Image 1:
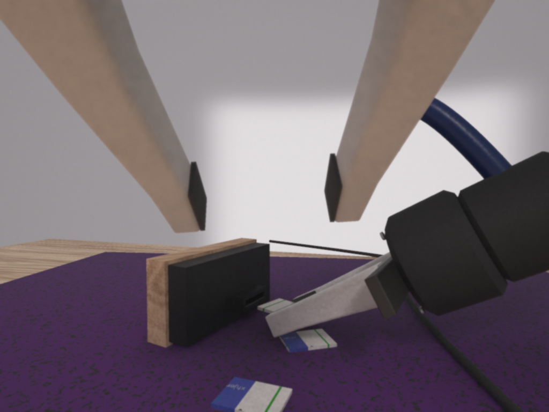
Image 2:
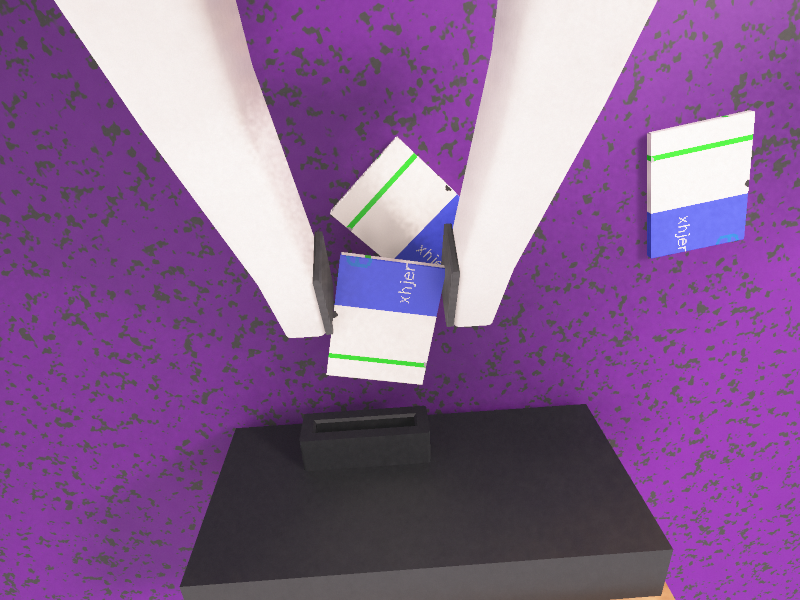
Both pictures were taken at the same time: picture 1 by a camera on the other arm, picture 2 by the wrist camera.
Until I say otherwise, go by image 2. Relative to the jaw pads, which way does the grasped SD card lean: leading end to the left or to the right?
left
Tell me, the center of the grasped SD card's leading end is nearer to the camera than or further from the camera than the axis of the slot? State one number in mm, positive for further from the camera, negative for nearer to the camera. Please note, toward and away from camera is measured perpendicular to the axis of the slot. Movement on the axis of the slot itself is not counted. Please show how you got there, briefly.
Image 2: leading end at [374, 378], slot at [365, 422]
Image 1: leading end at [268, 303], slot at [255, 298]
Let g be the gap along the axis, d the offset away from image 2's camera, and s the offset to the right in image 2
s ≈ 3.5 mm
In image 2 it looks 10.6 mm out along the axis: 0.78 g + 0.63 d - 0.01 s = 10.6
In image 1 it looks 1.7 mm across the axis (down is positive): 0.91 d + 0.41 s = 1.7
Solving: g = 13.4 mm, d = 0.3 mm
Final answer: 0.3
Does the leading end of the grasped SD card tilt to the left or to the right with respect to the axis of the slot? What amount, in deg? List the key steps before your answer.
Leading end at [374, 378]
30 mm back along its center line: [392, 268]
If it were straight, that would be at [365, 267]
The difference has a component of 26.7 px to the right
At about 4.42 px/mm, that's 26.7 / 4.42 = 6.0 mm
Its back end leans asin(6.0 / 30) = 12° that way, so its leading end points to the left
Final answer: 12 degrees left
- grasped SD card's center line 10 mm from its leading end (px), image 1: [279, 306]
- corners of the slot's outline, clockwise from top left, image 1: [246, 301], [264, 291], [264, 296], [246, 306]
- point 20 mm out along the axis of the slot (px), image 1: [278, 303]
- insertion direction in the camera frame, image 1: [-0.87, -0.03, 0.49]
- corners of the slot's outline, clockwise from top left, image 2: [316, 421], [413, 414], [414, 424], [314, 431]
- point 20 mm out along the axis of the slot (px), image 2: [358, 357]
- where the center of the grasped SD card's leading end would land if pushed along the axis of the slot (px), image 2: [378, 420]
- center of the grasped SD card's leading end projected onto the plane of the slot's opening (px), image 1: [253, 300]
